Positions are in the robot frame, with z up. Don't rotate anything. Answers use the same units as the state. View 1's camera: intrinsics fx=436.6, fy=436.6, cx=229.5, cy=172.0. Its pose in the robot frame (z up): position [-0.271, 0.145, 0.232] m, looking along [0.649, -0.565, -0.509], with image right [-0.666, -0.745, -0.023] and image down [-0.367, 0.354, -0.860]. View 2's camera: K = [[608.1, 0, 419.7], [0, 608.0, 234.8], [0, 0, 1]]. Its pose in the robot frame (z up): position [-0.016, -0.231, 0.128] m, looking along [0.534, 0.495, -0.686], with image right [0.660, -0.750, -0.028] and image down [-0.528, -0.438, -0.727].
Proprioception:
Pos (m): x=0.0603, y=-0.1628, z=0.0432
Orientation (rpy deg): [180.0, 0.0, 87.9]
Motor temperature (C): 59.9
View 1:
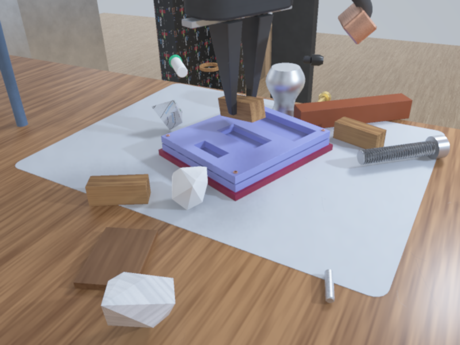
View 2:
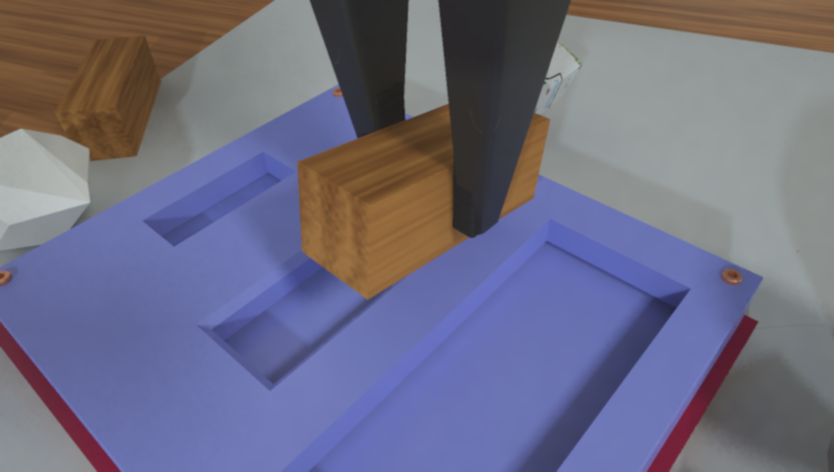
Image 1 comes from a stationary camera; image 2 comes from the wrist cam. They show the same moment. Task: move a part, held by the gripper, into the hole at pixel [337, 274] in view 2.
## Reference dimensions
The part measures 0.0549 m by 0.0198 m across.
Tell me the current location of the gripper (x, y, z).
x=0.0603, y=-0.1628, z=0.0432
